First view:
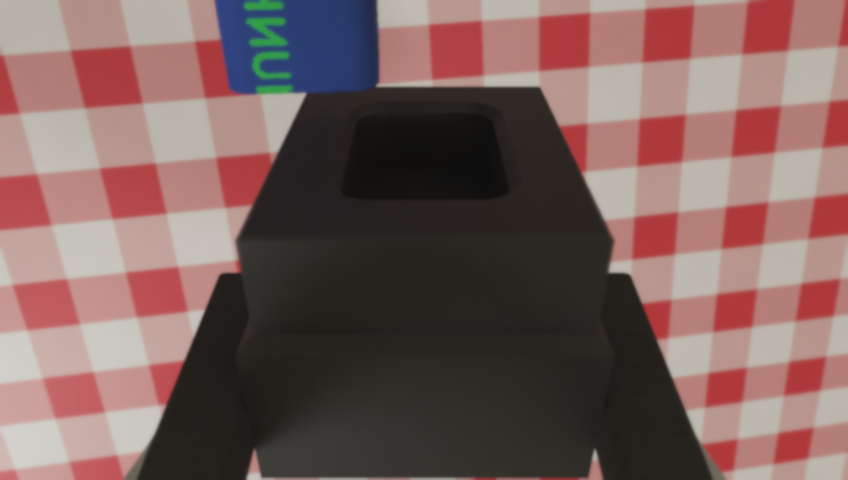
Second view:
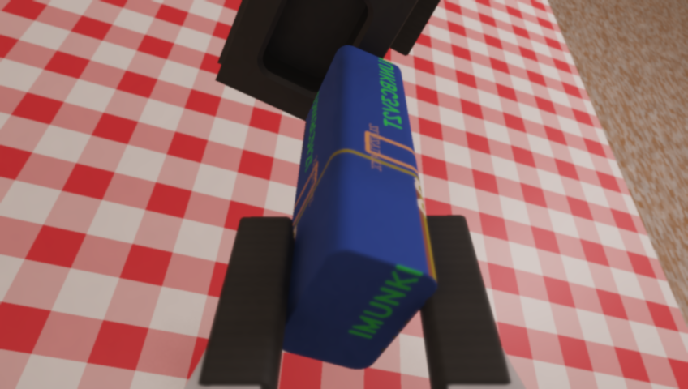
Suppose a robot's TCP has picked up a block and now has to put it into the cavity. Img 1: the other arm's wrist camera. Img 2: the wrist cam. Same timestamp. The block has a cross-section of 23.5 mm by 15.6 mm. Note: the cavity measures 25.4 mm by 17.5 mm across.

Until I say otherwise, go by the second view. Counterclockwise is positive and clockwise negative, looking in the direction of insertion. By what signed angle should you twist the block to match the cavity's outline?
-4°
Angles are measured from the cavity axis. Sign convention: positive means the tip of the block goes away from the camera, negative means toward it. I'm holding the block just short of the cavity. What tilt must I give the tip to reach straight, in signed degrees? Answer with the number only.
2
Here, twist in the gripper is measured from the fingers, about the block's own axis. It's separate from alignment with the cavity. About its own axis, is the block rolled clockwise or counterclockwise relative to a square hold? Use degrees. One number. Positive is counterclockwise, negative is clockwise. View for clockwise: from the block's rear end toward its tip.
-25
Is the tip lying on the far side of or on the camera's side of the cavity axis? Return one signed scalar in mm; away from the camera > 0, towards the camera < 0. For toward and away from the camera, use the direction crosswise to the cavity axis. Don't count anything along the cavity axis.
+11
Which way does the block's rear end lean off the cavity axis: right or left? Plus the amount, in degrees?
0°
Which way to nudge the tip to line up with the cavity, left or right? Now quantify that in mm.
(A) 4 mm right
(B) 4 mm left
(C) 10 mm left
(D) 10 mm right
C
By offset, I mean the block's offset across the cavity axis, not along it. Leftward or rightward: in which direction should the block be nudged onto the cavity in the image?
Leftward
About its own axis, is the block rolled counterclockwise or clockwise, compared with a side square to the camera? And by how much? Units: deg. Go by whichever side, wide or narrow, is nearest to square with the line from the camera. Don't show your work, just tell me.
Clockwise, 24°
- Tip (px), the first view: (312, 63)
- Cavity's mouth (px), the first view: (424, 142)
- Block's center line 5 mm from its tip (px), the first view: (308, 19)
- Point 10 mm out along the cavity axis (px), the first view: (424, 55)
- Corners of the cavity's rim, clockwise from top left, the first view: (358, 104), (491, 104), (514, 194), (335, 194)
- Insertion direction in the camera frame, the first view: [0.00, 0.85, 0.53]
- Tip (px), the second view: (351, 98)
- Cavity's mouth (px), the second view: (313, 38)
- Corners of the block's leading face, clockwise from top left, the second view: (341, 40), (405, 68), (361, 149), (302, 126)
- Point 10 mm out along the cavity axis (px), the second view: (311, 55)
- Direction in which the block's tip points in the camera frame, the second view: [0.01, -0.63, 0.78]
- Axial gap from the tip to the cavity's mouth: 7 mm
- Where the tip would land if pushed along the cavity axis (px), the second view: (351, 84)
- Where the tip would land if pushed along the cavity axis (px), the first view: (318, 123)
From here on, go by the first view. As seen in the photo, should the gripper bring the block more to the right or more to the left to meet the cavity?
It should bring it more to the right.
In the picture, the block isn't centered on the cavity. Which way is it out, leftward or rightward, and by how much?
Leftward, 12 mm
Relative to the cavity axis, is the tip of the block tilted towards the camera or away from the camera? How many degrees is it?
Towards, 2°
